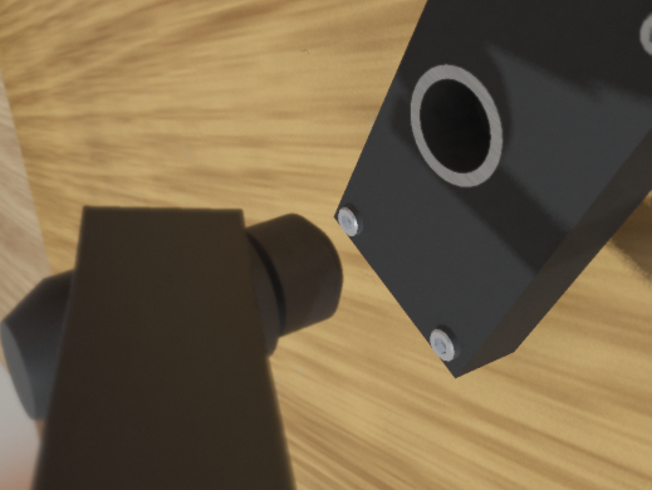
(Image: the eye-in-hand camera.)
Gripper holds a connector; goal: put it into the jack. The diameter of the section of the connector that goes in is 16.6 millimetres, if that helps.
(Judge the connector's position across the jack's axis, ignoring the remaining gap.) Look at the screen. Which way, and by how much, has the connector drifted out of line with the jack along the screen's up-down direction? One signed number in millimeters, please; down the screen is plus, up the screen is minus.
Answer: +13.8 mm
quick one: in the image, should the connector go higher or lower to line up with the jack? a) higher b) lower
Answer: a
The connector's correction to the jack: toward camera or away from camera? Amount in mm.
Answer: Away from camera, 9.7 mm.
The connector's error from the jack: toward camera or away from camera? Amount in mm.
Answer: Toward camera, 9.7 mm.
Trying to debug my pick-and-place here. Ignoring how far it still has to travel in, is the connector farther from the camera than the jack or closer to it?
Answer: Closer
